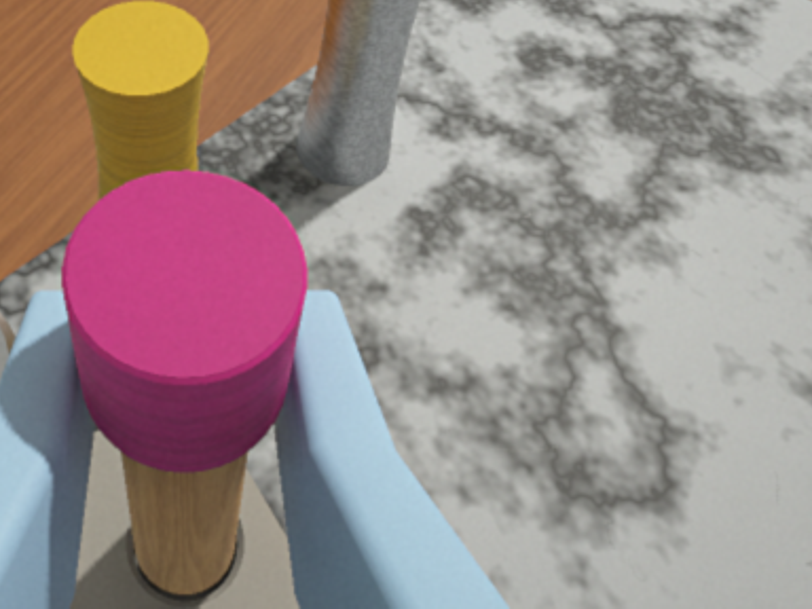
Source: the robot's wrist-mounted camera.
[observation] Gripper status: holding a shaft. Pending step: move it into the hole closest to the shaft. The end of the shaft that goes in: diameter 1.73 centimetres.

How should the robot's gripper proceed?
It's lined up and straight, so guide it straight in.
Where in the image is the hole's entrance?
[185, 540]
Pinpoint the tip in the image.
[184, 541]
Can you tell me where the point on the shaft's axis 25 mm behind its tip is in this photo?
[184, 492]
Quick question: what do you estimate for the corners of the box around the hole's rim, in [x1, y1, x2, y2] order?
[132, 486, 237, 599]
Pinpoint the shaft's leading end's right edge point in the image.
[222, 540]
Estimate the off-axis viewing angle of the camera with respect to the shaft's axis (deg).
16°
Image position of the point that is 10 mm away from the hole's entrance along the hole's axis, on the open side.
[184, 522]
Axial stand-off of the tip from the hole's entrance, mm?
1.0 mm
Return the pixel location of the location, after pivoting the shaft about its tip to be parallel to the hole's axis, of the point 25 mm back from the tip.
[183, 492]
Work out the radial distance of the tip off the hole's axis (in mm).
0.4 mm
